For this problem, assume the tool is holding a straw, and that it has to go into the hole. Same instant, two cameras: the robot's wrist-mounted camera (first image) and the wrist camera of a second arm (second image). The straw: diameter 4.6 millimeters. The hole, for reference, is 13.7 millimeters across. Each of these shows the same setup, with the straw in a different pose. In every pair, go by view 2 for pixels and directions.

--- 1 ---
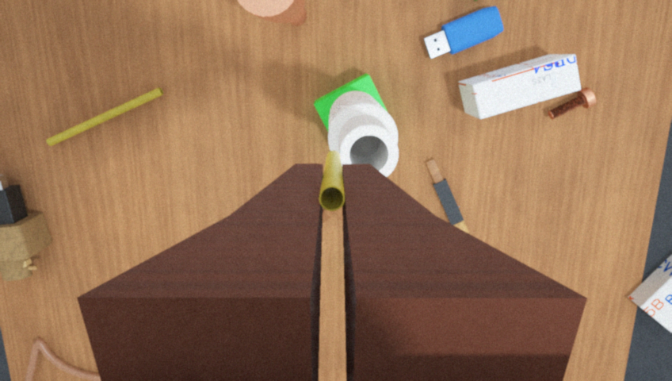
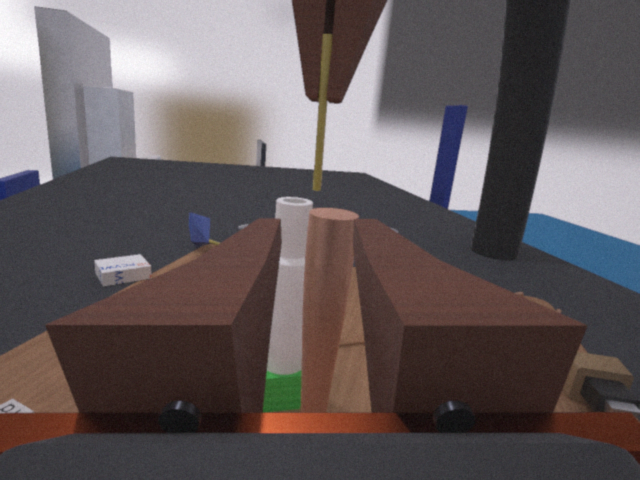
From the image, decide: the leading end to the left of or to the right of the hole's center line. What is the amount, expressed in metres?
Right, 0.012 m
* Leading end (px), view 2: [316, 189]
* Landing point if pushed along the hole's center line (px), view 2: [315, 204]

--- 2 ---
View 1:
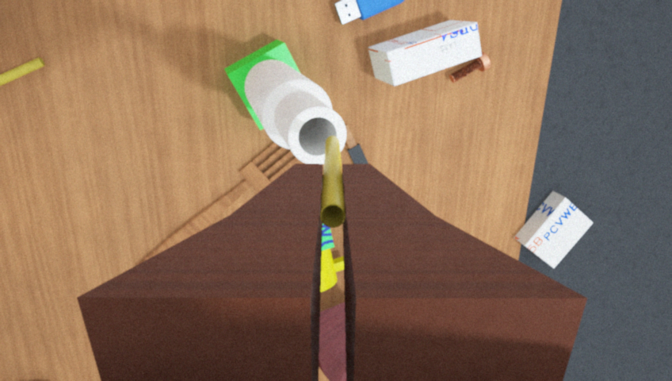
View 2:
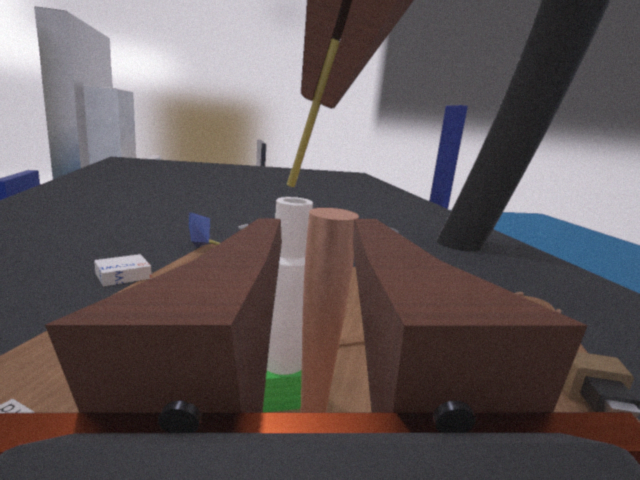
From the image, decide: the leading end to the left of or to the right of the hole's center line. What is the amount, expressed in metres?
Left, 0.003 m
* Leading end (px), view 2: [290, 185]
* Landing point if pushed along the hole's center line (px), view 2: [289, 200]

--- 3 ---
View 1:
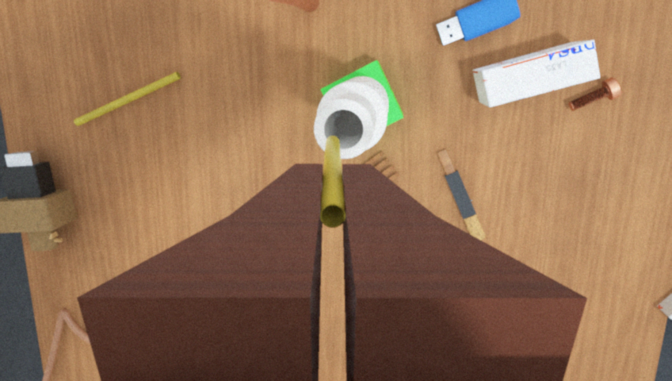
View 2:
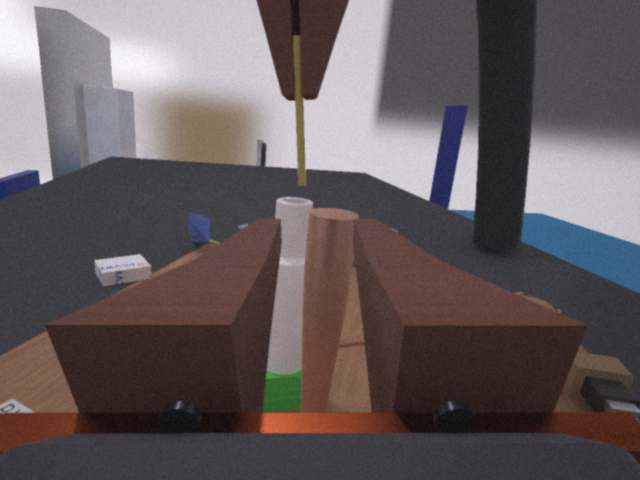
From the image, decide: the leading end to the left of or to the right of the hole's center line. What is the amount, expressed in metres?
Right, 0.003 m
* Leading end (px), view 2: [302, 185]
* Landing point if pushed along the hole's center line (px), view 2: [300, 200]

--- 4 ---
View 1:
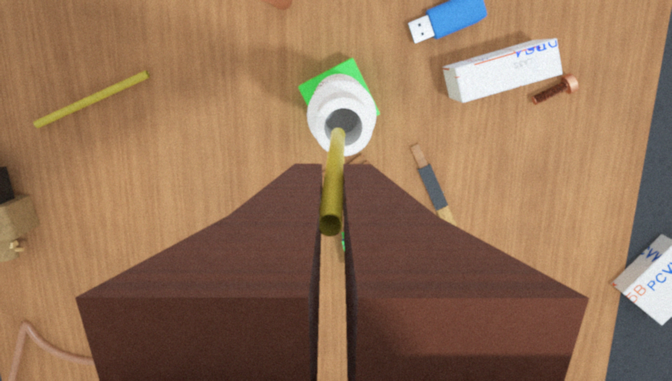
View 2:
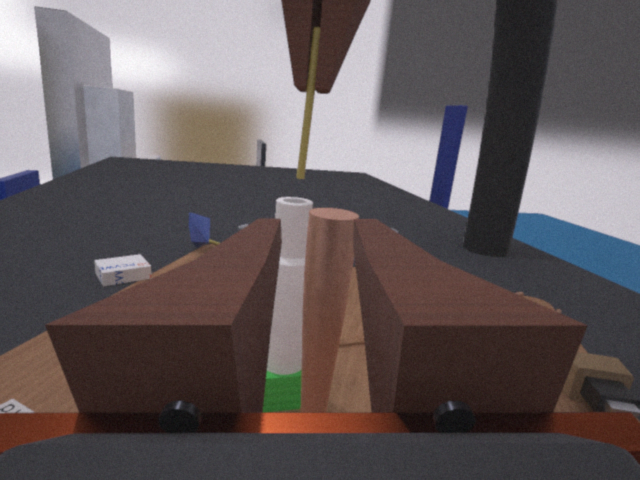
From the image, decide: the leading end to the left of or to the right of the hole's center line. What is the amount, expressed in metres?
Right, 0.002 m
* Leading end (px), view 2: [300, 178]
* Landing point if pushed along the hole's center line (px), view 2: [298, 201]

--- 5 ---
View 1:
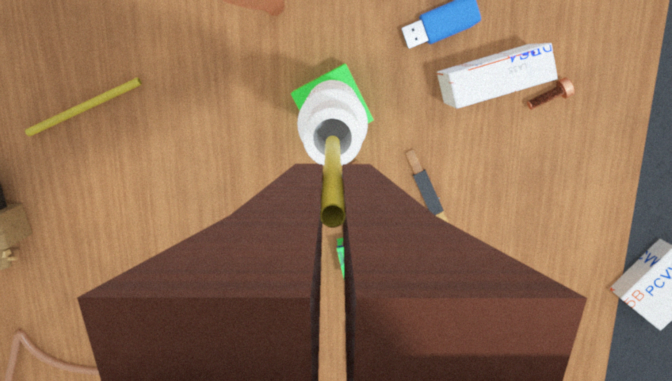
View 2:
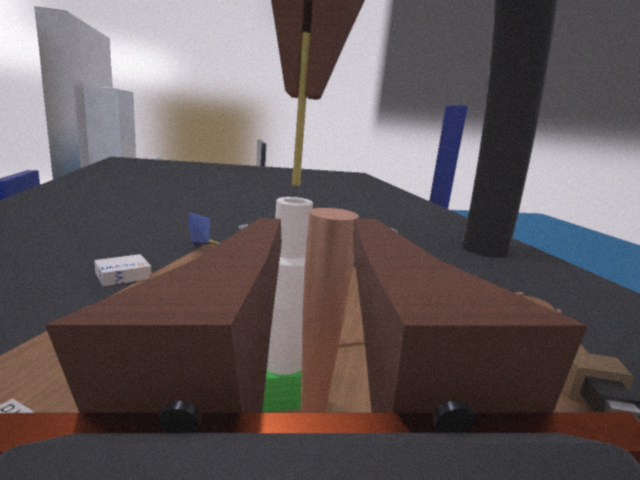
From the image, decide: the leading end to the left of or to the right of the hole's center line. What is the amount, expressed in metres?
0.000 m
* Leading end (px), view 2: [296, 184]
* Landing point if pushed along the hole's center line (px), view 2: [294, 200]

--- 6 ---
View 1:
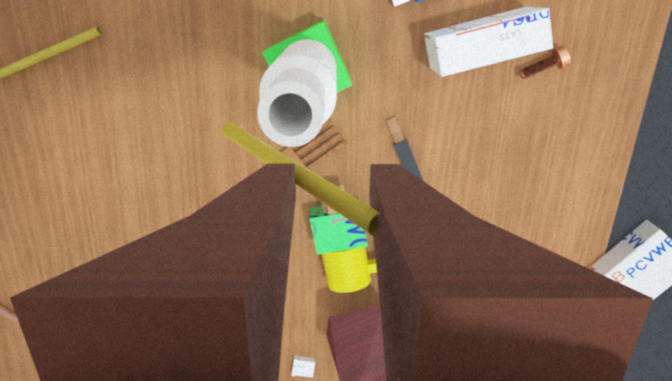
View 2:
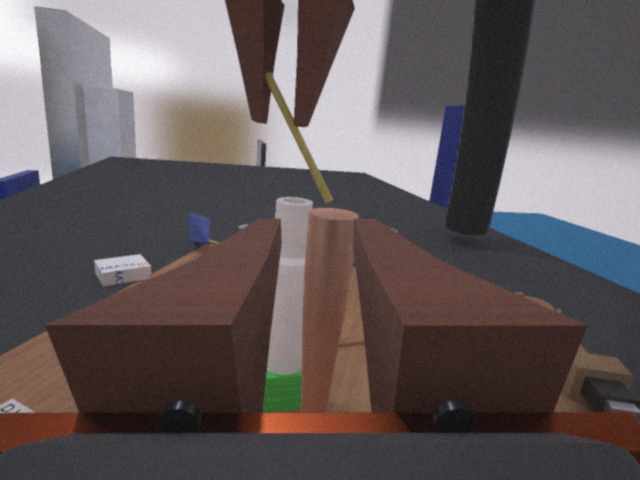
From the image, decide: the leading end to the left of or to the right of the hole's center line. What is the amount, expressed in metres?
Right, 0.020 m
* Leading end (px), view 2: [329, 201]
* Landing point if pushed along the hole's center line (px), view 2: [329, 203]
